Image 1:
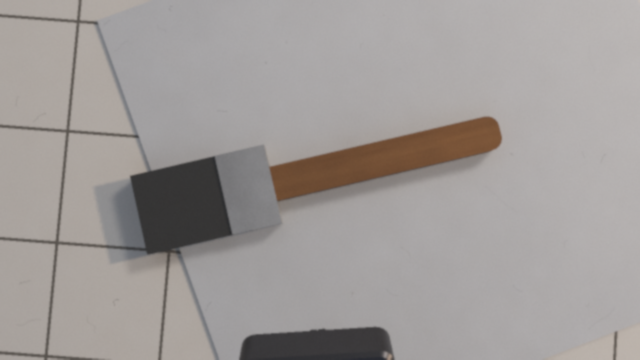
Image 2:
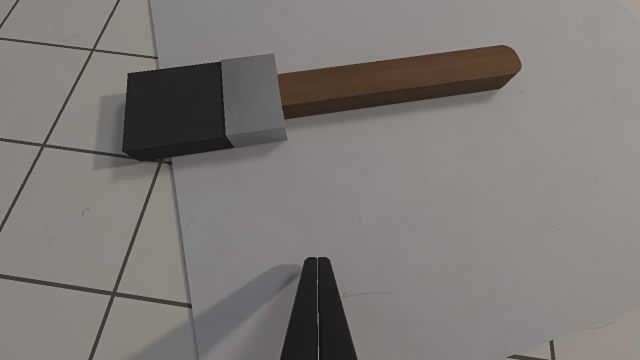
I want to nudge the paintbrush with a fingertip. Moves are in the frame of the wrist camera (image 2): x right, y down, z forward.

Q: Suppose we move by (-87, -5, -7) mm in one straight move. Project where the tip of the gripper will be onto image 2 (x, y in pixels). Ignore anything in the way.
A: (86, 252)

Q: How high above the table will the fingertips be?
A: 14 mm

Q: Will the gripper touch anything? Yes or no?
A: No
